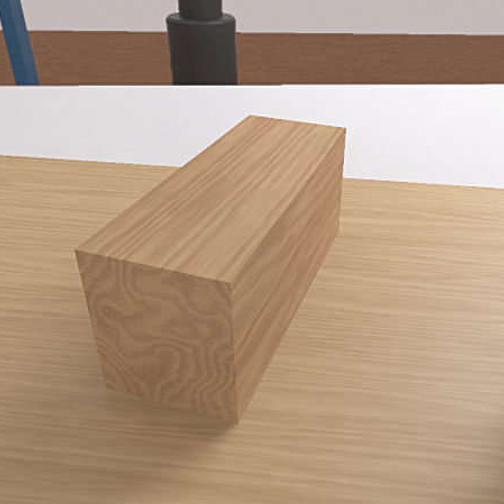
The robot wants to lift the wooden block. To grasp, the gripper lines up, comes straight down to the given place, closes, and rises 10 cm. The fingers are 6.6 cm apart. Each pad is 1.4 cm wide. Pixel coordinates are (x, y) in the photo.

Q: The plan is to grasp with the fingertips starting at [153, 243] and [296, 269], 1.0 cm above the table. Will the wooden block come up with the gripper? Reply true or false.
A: false
